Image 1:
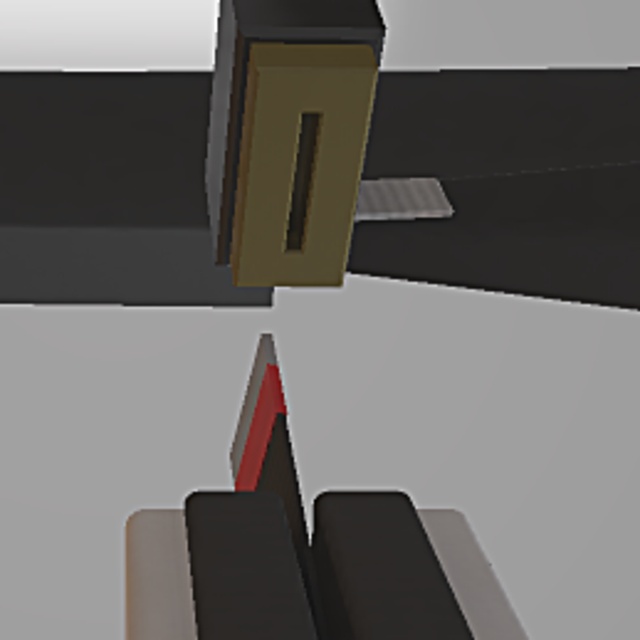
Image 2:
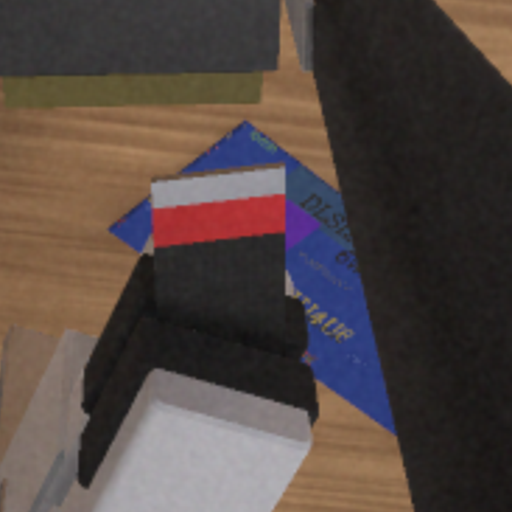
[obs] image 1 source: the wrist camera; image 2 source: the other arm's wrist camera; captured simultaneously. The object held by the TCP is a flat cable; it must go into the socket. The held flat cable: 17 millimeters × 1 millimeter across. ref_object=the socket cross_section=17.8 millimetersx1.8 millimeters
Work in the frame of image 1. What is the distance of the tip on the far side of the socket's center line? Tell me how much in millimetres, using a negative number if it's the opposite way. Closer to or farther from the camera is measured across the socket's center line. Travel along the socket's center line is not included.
+8.8
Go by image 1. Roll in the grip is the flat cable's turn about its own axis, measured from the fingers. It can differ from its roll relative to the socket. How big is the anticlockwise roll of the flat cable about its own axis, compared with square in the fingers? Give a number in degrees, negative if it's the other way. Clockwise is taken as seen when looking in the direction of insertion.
-7
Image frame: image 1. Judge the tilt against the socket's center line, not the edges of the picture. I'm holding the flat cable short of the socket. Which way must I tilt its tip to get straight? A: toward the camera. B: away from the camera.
B
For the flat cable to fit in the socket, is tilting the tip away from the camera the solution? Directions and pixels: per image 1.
Yes
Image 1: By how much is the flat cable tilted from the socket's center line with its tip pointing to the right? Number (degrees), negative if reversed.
-1
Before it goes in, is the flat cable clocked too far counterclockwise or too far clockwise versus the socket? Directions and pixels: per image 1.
clockwise
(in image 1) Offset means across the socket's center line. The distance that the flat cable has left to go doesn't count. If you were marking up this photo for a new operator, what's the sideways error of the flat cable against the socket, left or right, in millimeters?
Left, 8.7 mm
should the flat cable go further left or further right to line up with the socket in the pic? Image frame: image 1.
further right
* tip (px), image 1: [250, 397]
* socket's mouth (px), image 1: [302, 186]
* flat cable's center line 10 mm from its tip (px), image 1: [263, 477]
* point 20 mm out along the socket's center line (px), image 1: [329, 312]
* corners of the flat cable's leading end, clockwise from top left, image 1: [261, 333], [272, 333], [239, 456], [229, 455]
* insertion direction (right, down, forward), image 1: [-0.01, -0.60, 0.80]
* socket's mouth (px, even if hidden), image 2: [132, 72]
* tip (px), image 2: [218, 172]
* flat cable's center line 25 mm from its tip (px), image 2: [221, 327]
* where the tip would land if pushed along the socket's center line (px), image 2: [220, 35]
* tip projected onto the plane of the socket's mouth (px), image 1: [232, 263]
